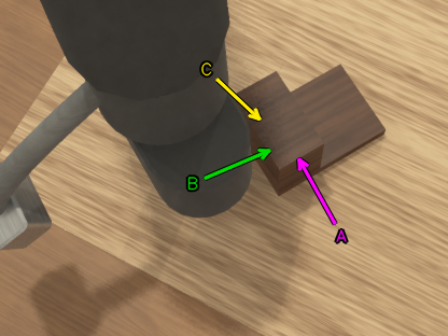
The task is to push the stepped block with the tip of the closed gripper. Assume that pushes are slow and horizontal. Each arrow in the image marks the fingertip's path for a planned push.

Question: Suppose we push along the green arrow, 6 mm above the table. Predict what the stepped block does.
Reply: It slides along with almost no turn.
